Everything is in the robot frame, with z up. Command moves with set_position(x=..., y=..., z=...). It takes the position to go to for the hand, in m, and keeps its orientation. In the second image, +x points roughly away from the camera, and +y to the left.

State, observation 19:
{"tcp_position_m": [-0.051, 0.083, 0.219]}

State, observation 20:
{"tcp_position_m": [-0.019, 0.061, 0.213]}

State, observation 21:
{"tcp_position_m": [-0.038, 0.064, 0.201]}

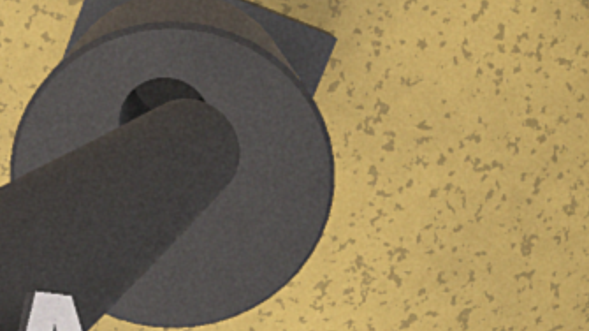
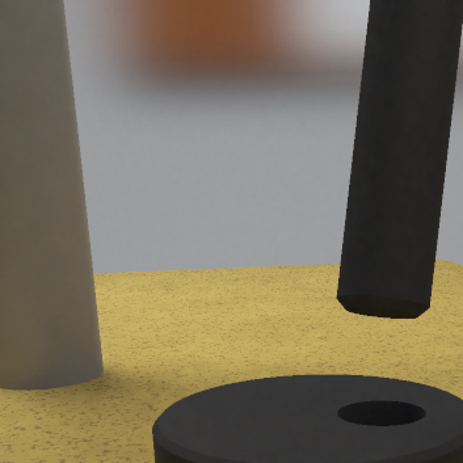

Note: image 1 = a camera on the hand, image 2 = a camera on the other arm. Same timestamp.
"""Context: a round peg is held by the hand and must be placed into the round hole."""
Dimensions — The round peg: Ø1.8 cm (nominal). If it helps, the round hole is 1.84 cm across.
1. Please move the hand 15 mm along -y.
set_position(x=-0.038, y=0.049, z=0.201)
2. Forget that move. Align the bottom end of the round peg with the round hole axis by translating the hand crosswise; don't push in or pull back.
set_position(x=-0.033, y=0.063, z=0.201)
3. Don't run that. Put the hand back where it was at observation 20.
set_position(x=-0.019, y=0.061, z=0.213)
